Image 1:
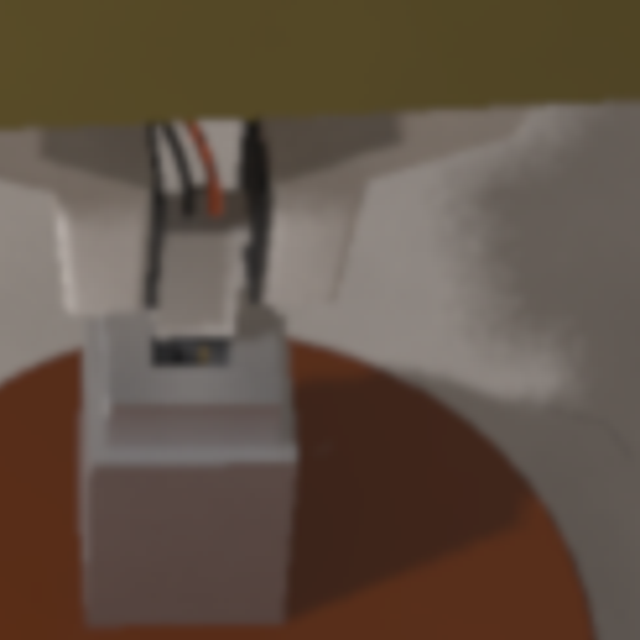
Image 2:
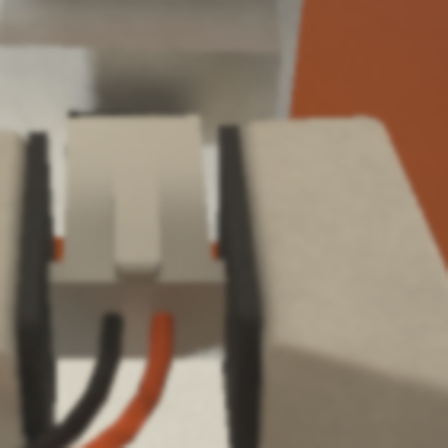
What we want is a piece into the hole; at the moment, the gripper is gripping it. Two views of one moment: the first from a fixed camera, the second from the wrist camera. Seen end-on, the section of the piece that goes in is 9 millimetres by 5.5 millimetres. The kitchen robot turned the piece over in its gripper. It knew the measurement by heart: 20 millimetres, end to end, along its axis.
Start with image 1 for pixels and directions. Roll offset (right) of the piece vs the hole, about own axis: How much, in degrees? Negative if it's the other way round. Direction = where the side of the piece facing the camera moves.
2.2
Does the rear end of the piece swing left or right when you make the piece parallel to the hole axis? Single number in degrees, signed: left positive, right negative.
1.3
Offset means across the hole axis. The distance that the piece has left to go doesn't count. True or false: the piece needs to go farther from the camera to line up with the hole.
False
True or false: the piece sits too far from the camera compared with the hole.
True
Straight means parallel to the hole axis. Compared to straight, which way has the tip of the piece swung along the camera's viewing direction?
Toward the camera
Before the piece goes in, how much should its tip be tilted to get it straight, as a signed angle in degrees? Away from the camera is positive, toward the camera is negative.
+1.6°
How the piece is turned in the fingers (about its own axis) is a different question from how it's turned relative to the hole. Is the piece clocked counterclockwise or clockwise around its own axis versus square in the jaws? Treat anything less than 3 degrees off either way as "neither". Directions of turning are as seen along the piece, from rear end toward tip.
neither
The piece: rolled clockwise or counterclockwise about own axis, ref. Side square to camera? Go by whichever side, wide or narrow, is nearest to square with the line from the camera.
counterclockwise
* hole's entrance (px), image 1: (191, 344)
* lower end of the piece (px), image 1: (191, 318)
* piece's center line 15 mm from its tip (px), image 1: (199, 237)
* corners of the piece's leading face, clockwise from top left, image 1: (151, 300), (228, 298), (232, 336), (154, 339)
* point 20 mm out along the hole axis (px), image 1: (197, 240)
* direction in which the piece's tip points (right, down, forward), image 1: [-0.01, 0.71, 0.70]
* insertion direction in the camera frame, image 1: [0.02, 0.70, 0.72]
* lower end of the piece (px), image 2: (133, 148)
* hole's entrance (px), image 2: (132, 147)
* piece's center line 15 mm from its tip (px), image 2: (136, 275)
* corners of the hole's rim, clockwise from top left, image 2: (67, 110), (200, 114), (195, 183), (65, 179)
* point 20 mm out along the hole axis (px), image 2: (128, 325)
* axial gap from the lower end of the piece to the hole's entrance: 2.7 mm
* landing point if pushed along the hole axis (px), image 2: (133, 127)
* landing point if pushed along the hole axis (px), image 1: (191, 332)
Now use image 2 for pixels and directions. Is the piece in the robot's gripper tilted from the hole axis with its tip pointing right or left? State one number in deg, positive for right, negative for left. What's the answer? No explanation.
-1.4
